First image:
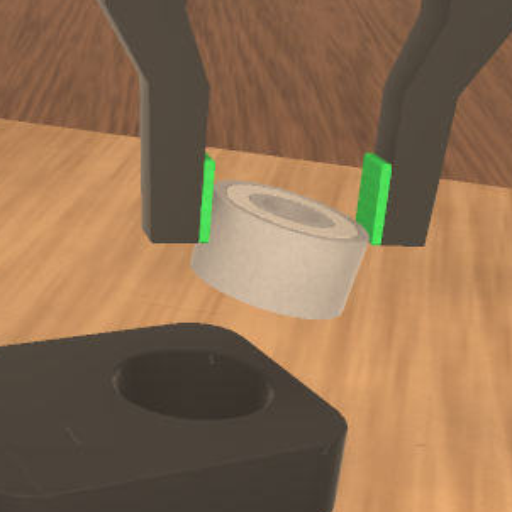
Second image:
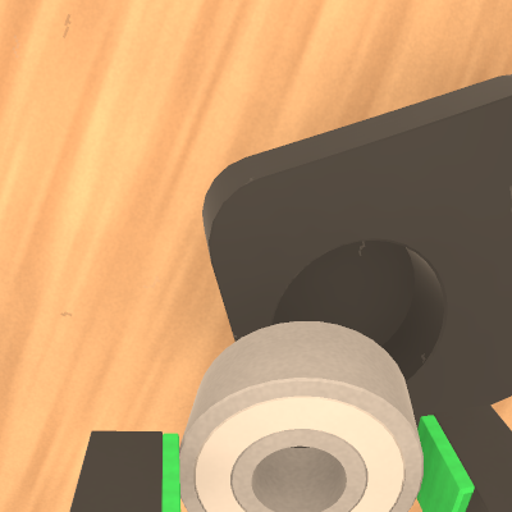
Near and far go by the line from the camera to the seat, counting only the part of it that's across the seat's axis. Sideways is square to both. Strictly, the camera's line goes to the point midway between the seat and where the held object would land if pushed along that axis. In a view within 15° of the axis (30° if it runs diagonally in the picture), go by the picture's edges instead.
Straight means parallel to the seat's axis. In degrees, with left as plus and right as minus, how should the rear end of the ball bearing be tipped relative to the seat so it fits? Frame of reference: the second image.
-11°
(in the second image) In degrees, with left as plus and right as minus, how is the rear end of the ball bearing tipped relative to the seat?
+11°
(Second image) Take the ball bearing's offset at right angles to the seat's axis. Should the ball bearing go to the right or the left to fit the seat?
It should go to the right.
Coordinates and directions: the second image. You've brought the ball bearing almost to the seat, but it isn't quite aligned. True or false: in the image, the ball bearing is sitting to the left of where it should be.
True
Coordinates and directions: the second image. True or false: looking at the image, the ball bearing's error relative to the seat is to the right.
False
